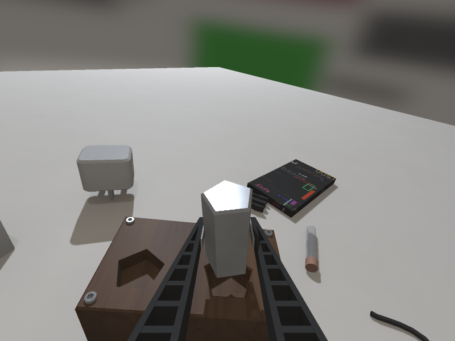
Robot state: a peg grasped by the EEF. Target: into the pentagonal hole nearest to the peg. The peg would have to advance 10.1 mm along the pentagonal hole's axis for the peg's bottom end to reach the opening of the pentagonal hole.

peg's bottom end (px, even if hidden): (228, 259)
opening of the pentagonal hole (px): (228, 275)
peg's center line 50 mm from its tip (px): (228, 198)
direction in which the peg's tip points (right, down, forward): [0.00, 0.83, 0.56]
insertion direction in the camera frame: [-0.13, 0.85, 0.51]
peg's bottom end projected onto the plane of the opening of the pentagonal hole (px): (226, 270)
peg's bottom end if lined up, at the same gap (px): (231, 265)

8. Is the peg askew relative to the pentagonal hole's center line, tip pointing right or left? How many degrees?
right, 7°

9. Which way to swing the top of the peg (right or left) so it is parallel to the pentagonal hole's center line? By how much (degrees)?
right, 7°

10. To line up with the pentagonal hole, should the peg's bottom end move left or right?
right

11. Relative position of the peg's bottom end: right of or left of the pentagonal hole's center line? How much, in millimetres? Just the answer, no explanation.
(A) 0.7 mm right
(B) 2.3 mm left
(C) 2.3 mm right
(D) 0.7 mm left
B

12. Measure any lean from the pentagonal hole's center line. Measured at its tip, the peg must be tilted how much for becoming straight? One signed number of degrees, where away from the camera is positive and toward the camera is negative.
-4°

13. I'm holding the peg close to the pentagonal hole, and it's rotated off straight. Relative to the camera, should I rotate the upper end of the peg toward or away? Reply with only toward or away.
away

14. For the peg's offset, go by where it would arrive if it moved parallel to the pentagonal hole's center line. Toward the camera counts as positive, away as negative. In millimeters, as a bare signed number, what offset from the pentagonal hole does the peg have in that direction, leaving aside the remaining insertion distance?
-3.4

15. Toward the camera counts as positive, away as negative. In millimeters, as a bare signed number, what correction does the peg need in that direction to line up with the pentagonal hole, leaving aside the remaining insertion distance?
3.4

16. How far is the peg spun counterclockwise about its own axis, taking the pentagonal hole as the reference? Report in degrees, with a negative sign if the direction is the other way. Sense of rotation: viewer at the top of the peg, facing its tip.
9

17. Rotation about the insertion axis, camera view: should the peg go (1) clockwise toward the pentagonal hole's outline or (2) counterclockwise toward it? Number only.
1
